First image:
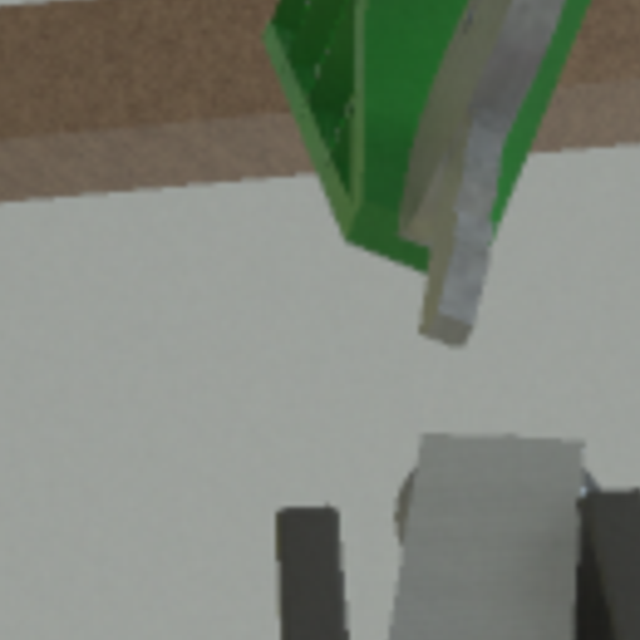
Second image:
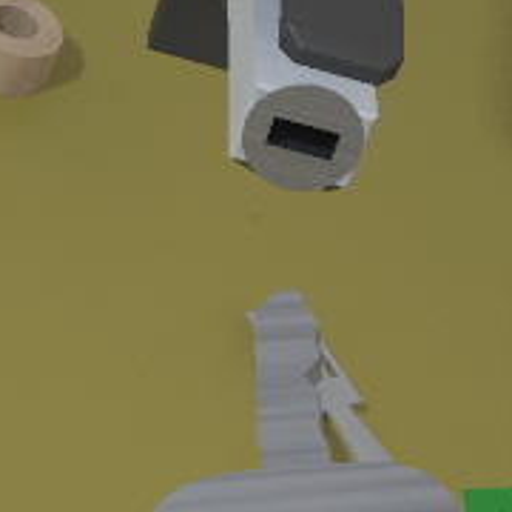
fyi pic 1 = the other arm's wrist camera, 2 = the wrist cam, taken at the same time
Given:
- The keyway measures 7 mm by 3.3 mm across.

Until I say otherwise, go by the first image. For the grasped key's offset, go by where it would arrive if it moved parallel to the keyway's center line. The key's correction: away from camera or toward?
Toward the camera.
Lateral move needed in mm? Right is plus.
4.6 mm
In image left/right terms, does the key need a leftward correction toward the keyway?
No
